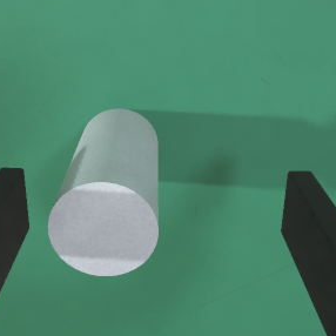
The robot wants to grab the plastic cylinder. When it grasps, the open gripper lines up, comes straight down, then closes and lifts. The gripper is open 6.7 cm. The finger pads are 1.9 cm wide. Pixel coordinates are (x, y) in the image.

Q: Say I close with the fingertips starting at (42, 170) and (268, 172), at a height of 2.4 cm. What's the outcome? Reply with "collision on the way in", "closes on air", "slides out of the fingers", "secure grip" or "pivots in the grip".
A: secure grip
